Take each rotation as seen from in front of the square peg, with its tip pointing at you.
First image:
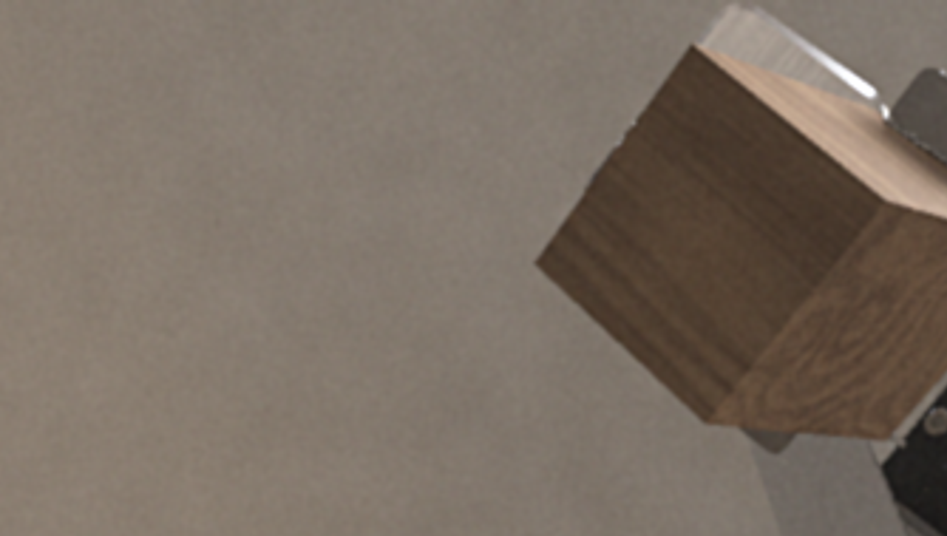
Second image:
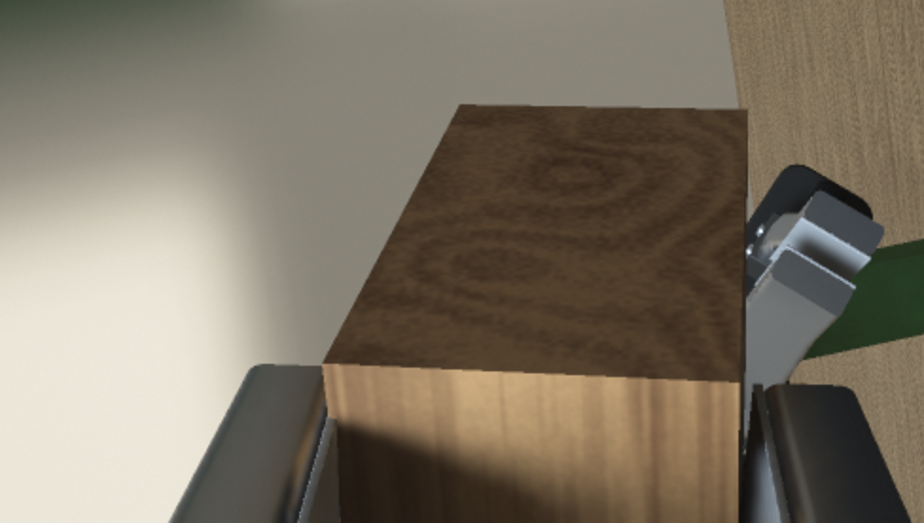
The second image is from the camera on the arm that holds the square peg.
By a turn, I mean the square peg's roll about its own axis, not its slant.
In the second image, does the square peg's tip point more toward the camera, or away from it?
Away

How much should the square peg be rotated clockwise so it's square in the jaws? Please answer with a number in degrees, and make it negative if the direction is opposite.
-4
